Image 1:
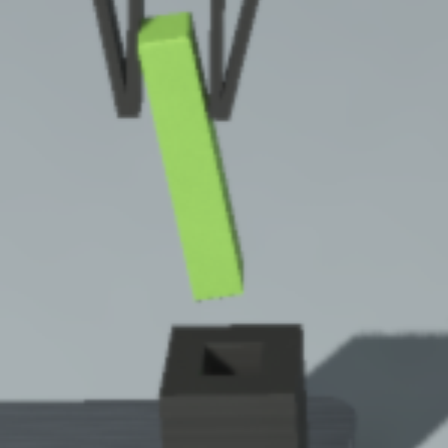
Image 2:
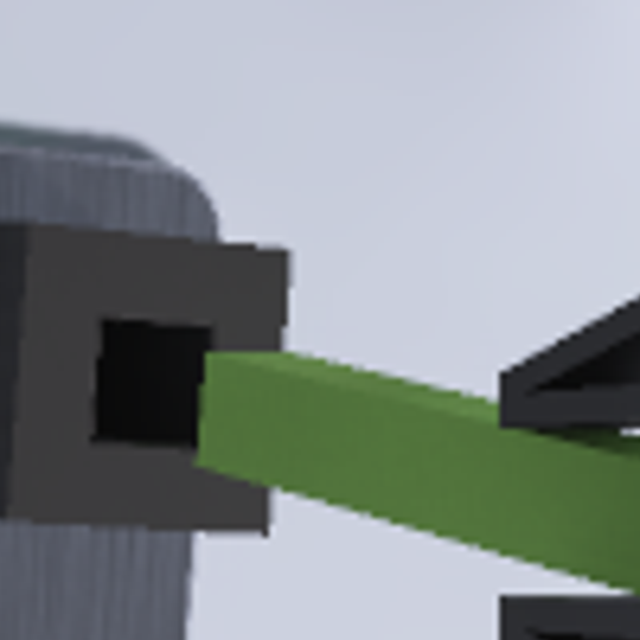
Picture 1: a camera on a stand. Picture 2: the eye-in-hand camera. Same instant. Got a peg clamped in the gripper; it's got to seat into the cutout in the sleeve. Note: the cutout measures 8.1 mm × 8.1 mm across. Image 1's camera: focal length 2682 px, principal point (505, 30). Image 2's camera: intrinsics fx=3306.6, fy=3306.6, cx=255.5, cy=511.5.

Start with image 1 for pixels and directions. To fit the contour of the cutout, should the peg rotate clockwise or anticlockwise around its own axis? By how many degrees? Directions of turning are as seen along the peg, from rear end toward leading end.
3° clockwise
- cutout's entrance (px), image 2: (152, 382)
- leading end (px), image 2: (243, 408)
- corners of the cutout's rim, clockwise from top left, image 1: (206, 344), (261, 344), (257, 373), (201, 374)
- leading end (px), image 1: (219, 283)
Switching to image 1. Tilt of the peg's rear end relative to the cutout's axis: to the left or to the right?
left
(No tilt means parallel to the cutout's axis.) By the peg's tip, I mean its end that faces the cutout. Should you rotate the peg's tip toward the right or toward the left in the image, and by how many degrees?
Toward the left, 7°
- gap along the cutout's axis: 13 mm
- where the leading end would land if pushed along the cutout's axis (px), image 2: (153, 399)
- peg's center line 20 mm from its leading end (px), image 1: (195, 172)
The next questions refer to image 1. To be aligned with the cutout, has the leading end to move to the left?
no
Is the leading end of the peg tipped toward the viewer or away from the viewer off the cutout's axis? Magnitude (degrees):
8° away
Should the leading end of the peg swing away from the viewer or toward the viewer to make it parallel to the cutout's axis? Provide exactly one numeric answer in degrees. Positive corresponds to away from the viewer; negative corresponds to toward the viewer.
-8
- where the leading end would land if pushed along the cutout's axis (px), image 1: (224, 359)
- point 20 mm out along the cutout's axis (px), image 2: (298, 395)
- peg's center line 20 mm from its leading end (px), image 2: (445, 461)
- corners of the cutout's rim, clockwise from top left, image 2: (102, 316), (211, 326), (201, 447), (92, 439)
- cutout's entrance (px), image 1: (232, 358)
